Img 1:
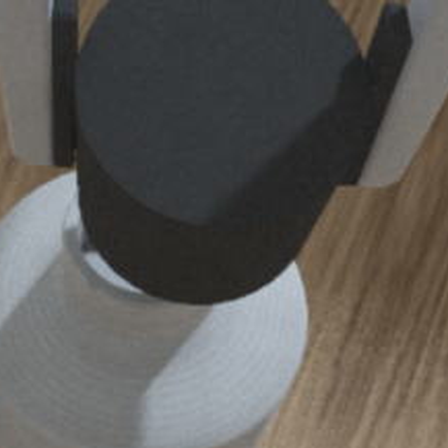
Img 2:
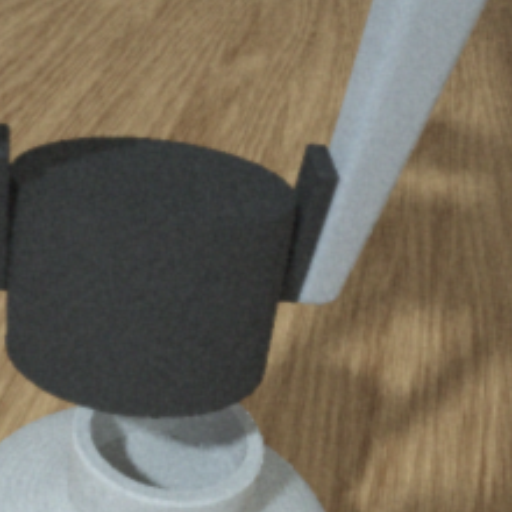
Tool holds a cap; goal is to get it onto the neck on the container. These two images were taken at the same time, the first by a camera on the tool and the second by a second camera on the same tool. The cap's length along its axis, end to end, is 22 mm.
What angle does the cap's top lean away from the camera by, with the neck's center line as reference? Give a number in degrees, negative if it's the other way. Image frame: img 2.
10
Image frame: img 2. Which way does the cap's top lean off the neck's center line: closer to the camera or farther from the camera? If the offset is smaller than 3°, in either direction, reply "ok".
farther
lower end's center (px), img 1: [196, 192]
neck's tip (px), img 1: [148, 230]
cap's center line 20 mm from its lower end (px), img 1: [219, 101]
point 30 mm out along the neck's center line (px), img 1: [169, 69]
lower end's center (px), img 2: [136, 349]
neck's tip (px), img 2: [169, 432]
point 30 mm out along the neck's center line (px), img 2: [205, 234]
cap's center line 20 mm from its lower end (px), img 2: [152, 195]
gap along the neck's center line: 11.8 mm
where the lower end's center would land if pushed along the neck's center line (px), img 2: [125, 420]
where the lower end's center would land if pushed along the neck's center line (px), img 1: [185, 244]
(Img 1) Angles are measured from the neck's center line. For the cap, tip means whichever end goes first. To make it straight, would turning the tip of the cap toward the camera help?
Yes
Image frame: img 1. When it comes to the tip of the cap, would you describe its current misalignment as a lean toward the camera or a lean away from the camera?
Away
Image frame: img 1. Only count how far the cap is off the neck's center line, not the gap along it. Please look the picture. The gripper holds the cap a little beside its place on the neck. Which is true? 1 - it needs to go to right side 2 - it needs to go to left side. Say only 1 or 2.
2
